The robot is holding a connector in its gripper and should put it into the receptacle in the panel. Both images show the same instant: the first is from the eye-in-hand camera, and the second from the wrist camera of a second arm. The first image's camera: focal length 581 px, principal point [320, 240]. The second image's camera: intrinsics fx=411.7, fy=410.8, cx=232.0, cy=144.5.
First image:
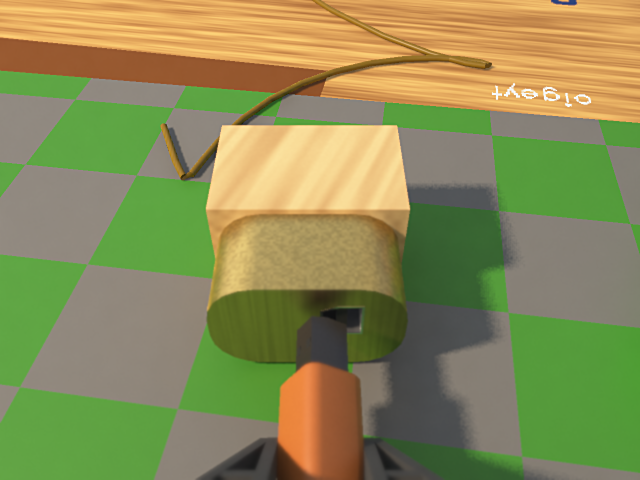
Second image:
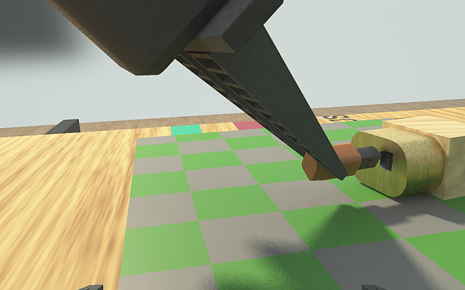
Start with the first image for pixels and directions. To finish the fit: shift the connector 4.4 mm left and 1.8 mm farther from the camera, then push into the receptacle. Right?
No. That move goes the wrong way. Roll the connector 32 degrees counterclockwise, as seen from its tail end. Shift the connector 4.4 mm right and 1.8 mm farther from the camera. Then guide it straight in.
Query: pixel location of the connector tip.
[320, 327]
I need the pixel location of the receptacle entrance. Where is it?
[341, 320]
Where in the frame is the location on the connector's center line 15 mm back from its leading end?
[320, 397]
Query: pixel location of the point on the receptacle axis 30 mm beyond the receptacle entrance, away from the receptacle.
[346, 467]
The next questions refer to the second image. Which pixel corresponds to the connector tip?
[374, 155]
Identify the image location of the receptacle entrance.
[386, 160]
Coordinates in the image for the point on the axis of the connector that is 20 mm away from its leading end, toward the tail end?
[337, 161]
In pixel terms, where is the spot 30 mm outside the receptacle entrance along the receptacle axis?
[329, 169]
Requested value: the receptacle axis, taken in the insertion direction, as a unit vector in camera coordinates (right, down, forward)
[0.94, -0.12, 0.31]
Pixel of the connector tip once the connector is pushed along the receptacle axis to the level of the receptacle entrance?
[379, 154]
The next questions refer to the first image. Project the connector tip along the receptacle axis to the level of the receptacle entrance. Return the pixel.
[320, 315]
